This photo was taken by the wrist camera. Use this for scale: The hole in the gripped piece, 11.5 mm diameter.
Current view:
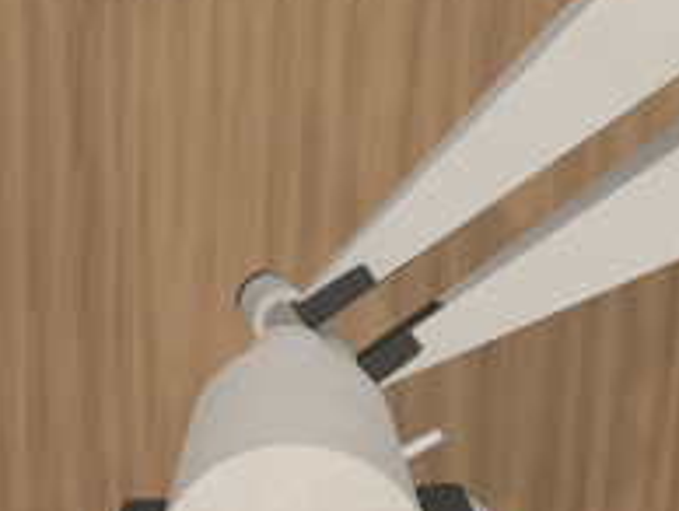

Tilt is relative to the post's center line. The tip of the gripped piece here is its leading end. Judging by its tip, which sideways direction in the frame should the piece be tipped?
Left
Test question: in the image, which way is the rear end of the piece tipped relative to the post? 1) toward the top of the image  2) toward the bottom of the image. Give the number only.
2
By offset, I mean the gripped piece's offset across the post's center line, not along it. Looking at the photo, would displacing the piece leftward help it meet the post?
No
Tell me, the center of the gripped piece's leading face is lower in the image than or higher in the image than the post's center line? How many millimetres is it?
0 mm
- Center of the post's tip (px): (328, 367)
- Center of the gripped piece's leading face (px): (289, 369)
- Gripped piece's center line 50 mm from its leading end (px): (291, 462)
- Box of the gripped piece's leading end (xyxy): [243, 324, 335, 413]
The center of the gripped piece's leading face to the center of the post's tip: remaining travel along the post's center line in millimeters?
Can't tell exactly from nearly end-on: roughly 0 to 17 mm. A look from the side would help.
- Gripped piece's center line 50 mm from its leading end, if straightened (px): (336, 432)
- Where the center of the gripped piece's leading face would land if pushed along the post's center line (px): (286, 365)
